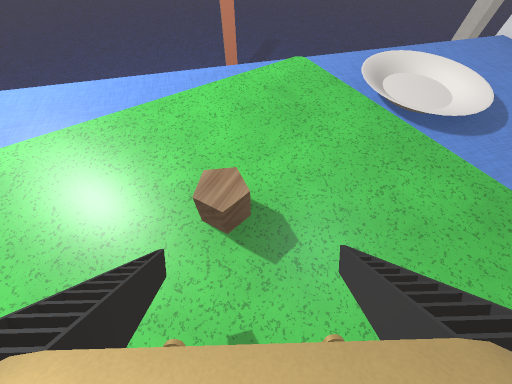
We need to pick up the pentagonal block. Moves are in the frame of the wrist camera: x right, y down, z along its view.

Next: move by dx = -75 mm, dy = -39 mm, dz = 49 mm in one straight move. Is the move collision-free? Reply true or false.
false
